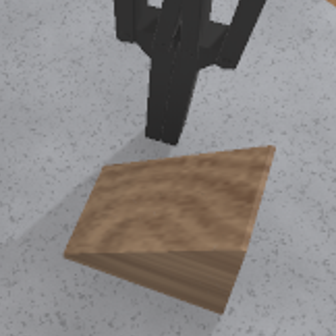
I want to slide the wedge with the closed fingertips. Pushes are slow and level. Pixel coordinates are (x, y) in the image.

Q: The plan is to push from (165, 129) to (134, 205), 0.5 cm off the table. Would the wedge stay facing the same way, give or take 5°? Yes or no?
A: No

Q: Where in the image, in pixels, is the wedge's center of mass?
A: (186, 223)

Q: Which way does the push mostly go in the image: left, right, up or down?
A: down
